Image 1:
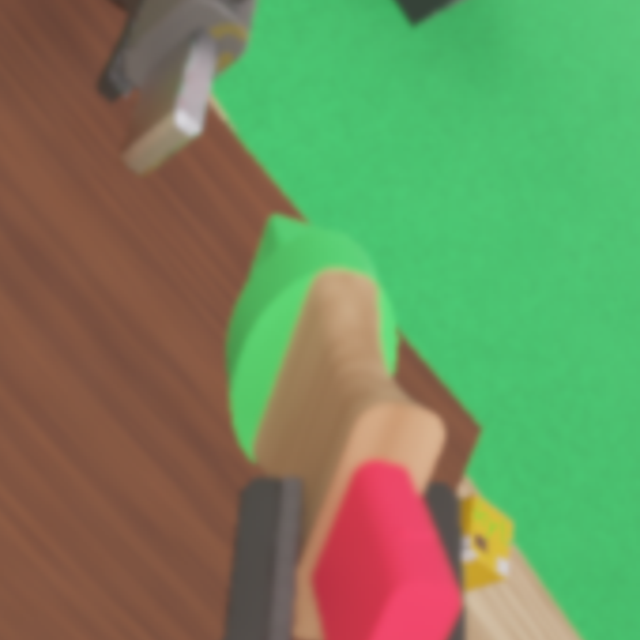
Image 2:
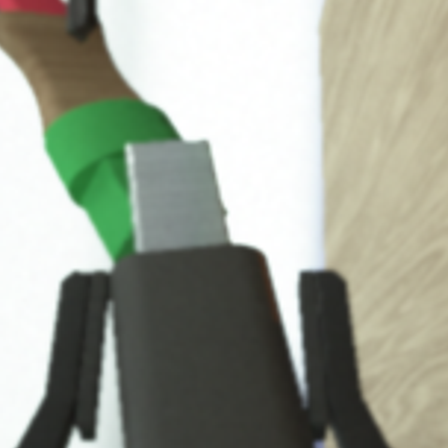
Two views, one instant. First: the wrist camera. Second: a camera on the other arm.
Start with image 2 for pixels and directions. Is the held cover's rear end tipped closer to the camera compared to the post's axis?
Yes

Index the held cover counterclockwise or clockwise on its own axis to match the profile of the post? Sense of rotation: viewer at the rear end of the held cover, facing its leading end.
Clockwise

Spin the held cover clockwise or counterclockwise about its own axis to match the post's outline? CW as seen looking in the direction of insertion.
Clockwise

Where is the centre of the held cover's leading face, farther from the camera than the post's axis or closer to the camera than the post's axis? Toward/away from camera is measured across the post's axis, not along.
Farther

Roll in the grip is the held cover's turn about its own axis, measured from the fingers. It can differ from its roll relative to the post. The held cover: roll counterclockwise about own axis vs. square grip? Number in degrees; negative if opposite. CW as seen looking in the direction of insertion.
-18

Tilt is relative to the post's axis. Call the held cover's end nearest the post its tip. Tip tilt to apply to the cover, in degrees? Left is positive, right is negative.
+20°

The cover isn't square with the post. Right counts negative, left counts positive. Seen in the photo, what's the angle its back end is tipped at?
20°
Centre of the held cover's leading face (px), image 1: (289, 289)
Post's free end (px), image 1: (157, 149)
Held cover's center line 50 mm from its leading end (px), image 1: (349, 495)
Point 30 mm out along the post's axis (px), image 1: (113, 312)
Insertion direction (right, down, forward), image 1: [0.03, -0.52, 0.85]
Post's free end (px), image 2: (168, 147)
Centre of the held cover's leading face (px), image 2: (173, 238)
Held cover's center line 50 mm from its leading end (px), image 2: (57, 48)
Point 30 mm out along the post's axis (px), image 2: (149, 24)
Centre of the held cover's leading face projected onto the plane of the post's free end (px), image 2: (176, 259)
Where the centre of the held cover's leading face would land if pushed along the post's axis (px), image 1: (291, 266)
